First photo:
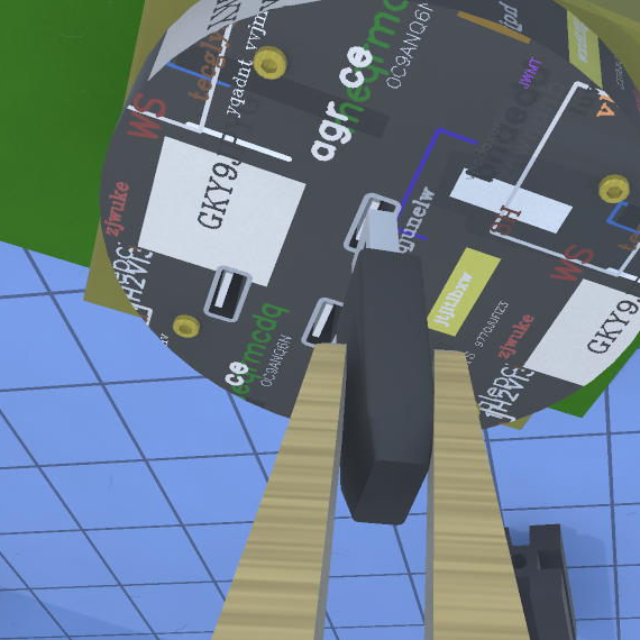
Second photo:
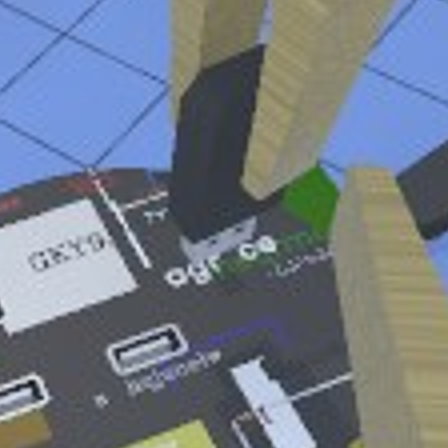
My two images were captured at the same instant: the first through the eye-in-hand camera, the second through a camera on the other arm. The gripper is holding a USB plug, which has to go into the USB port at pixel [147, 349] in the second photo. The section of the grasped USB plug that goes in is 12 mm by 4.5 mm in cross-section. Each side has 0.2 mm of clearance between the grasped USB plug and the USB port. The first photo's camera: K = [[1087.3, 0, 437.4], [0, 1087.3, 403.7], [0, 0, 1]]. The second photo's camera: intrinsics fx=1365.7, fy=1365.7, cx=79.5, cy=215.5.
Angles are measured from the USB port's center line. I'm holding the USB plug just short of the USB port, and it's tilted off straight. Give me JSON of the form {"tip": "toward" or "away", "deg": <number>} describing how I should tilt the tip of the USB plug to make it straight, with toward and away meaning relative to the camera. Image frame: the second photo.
{"tip": "toward", "deg": 6.6}
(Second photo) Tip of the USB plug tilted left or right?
Left
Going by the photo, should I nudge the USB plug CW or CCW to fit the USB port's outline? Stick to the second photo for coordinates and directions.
Nudge it 6.0° CW.
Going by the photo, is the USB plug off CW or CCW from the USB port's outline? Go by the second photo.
It's off 6.0° CCW.
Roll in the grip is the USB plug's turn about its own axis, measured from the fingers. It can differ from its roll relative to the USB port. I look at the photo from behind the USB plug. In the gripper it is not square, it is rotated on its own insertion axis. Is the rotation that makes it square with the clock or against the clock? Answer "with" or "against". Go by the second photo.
against
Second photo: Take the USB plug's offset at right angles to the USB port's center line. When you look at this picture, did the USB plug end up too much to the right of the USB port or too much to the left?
right
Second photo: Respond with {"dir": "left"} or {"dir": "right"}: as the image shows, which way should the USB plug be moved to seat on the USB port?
{"dir": "left"}
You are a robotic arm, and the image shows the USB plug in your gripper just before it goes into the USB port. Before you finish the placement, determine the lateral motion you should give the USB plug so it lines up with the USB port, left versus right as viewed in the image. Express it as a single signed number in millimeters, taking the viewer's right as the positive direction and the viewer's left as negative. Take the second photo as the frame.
-11.8 mm
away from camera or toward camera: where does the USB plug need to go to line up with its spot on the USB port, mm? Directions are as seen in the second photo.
toward camera, 9.2 mm
